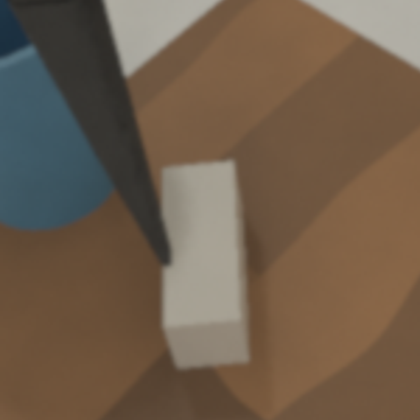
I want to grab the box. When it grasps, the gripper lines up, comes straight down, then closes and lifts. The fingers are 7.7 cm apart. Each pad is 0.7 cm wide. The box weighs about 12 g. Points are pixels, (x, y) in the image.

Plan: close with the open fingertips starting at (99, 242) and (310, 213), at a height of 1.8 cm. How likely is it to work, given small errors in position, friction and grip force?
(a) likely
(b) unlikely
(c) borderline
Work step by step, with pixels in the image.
Way in: clear.
The fingers overlap it by 1.1 cm from their tips.
Width at the pads: 2.5 cm
Once gripped, the pads press on it head-on.
Weight: about 12 g
Center of mass: (205, 263), 1.3 cm horizontally from the middle of where it's gripped
The pads can hold that.
Answer: a
